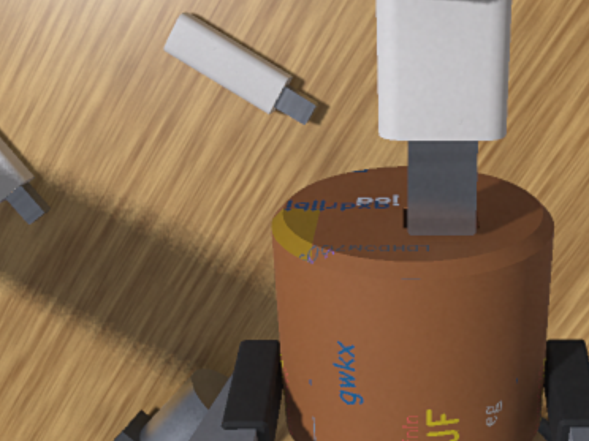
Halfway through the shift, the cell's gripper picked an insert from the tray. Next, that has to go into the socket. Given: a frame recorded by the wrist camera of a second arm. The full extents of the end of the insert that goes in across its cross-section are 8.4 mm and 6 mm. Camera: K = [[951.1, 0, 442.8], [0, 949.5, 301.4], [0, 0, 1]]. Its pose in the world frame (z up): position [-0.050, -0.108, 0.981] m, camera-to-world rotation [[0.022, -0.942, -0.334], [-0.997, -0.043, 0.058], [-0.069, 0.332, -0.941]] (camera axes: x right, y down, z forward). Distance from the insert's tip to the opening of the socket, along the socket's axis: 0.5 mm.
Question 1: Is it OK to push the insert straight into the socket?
Not yet. Move the insert 0.0045 m further from the camera. Then push it straight in.
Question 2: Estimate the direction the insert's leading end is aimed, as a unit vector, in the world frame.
[-0.99, 0.00, -0.13]
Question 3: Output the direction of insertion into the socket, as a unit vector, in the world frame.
[-0.99, 0.00, -0.13]
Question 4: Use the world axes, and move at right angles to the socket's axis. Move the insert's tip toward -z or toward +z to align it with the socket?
-z
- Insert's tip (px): [441, 226]
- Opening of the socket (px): [440, 217]
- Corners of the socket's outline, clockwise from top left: [403, 207], [474, 207], [477, 227], [403, 227]
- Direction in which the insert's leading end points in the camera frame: [-0.01, 0.89, 0.45]
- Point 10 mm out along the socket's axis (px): [440, 144]
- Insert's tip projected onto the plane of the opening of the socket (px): [441, 230]
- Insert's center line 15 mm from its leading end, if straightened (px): [442, 111]
